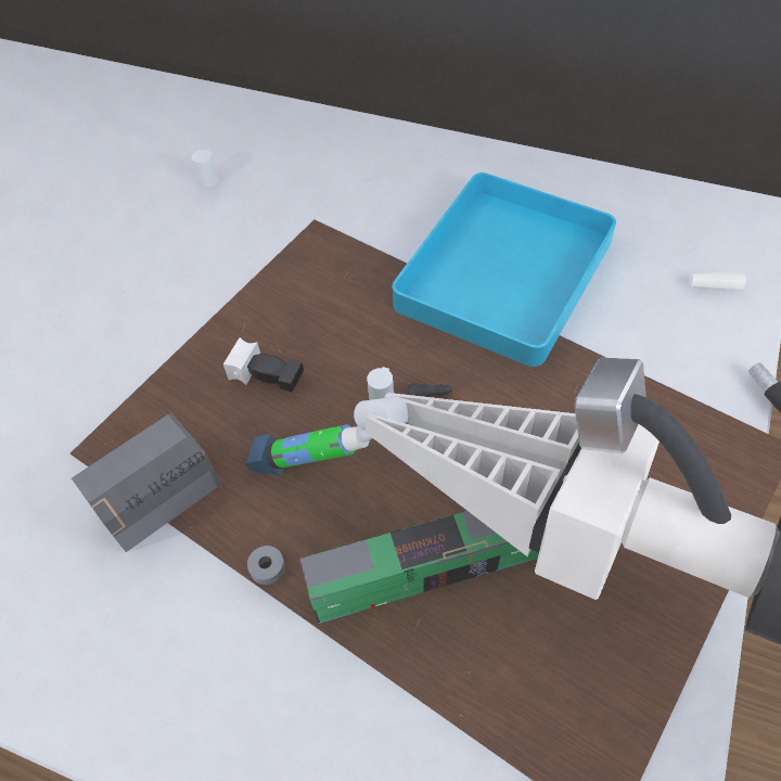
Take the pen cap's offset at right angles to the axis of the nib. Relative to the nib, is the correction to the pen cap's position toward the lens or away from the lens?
Away from the lens

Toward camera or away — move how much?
6.2 mm away from the camera.

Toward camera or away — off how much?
6.2 mm toward the camera.

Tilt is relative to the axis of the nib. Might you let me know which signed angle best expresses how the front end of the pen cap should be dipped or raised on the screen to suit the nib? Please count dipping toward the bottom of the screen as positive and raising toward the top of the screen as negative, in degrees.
+4°

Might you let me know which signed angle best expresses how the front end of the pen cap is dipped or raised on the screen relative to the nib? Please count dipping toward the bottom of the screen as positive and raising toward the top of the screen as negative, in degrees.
-4°

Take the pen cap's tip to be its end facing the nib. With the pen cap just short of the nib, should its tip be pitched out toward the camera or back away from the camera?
Out toward the camera

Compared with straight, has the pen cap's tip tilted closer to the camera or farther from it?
Farther from the camera.

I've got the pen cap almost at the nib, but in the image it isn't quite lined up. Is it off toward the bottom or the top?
top

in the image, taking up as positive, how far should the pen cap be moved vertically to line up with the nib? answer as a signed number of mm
-13.2 mm
